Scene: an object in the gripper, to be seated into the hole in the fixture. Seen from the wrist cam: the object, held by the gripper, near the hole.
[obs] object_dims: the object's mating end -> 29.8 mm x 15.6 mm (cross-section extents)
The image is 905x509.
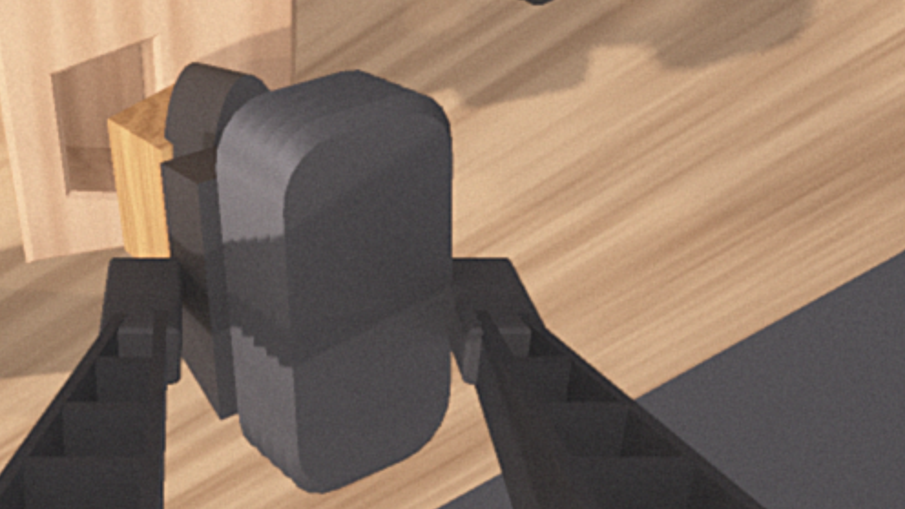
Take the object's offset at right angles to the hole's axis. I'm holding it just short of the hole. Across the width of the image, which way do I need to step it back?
To the left.
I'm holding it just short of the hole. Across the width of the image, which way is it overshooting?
To the right.
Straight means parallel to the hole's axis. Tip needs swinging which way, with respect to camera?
Toward the camera.
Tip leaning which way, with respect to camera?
Away from the camera.
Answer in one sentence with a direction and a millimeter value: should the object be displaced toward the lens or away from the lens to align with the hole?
It should be displaced 2.0 mm toward the lens.
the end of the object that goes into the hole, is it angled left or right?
left
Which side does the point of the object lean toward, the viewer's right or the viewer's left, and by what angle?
The viewer's left, 19.3°
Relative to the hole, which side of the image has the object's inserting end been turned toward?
Left
